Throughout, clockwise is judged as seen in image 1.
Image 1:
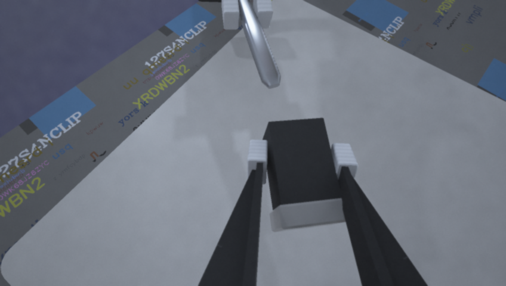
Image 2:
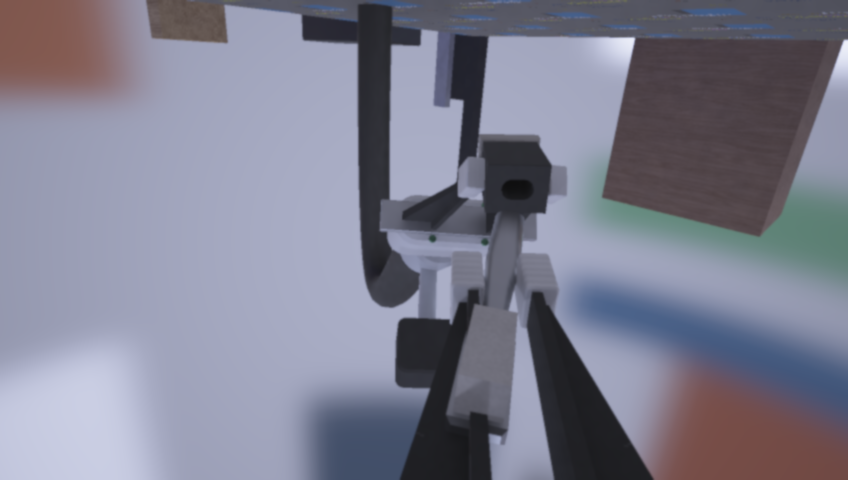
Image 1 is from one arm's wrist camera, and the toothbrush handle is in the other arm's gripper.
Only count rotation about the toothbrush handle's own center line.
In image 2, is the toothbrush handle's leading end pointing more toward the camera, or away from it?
away
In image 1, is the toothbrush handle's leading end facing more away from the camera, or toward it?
toward
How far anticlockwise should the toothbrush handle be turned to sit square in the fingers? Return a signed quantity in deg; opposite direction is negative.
-4
